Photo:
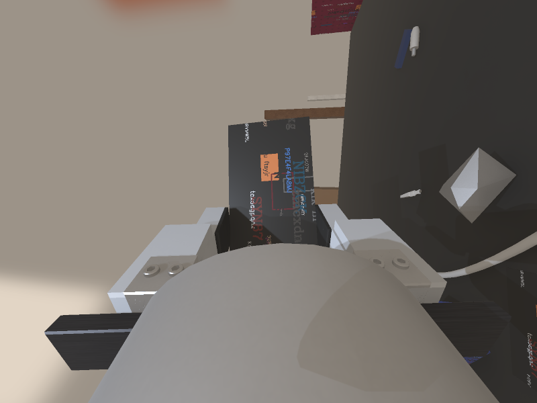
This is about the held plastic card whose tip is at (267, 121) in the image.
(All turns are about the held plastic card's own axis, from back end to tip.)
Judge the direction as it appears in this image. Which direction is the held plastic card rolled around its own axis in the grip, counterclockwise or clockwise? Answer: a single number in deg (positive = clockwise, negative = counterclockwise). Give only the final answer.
-8
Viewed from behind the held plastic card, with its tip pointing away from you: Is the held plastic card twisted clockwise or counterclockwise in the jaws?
Counterclockwise
